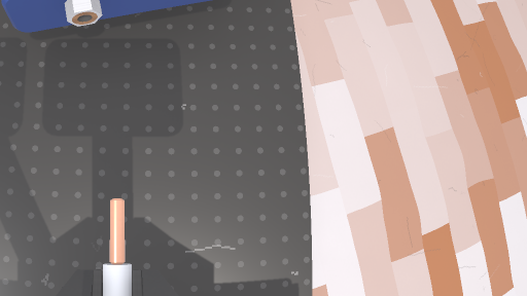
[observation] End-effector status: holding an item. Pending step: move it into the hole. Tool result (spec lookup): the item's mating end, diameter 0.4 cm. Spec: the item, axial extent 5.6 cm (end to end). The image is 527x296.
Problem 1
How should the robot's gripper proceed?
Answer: Swing the item's rear end 10.4° right, pivoting on its tip. Then push it straight in.
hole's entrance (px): [84, 18]
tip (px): [117, 198]
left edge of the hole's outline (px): [77, 19]
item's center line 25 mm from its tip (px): [117, 289]
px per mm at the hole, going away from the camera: 1.5
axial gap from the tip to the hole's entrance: 56 mm
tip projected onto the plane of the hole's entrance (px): [84, 17]
